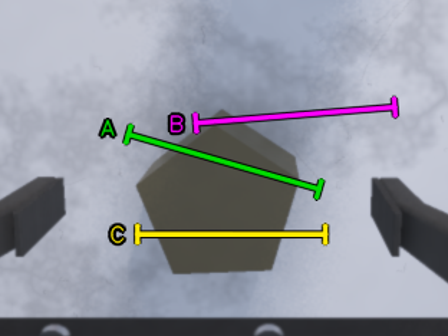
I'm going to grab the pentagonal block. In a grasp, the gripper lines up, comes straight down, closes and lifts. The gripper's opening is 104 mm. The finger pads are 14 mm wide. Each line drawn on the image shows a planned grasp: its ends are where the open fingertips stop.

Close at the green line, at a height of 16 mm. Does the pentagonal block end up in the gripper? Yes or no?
Yes
